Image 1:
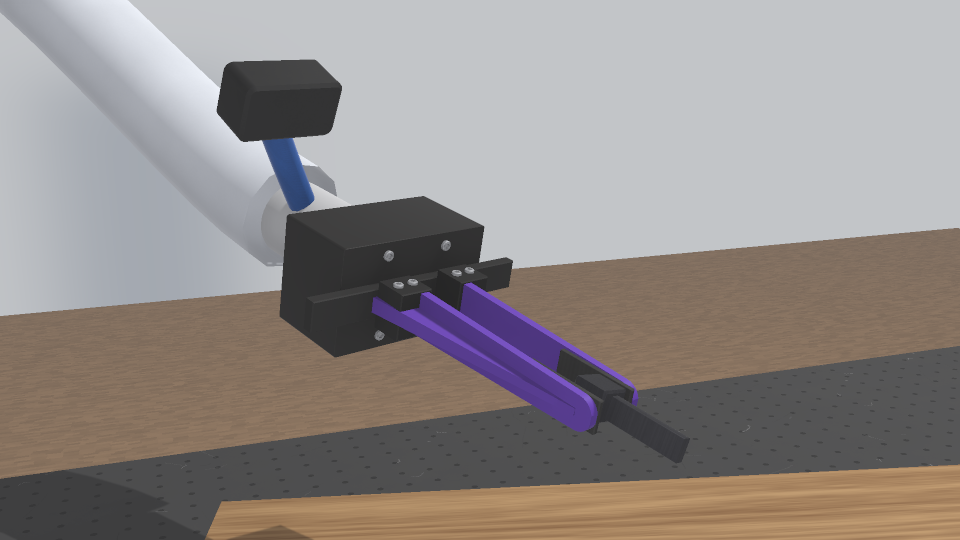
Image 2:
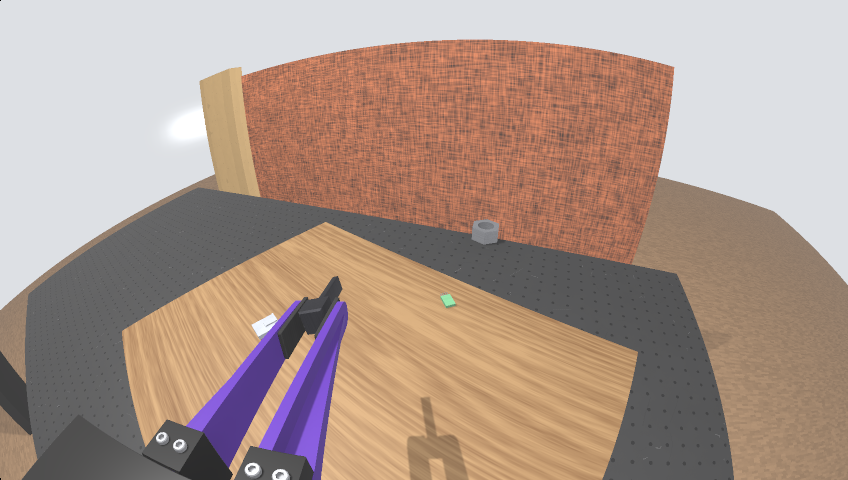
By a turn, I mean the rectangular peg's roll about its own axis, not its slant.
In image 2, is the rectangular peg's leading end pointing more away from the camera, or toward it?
away

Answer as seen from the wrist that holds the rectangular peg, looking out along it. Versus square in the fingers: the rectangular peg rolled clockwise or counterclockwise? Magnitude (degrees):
counterclockwise, 12 degrees
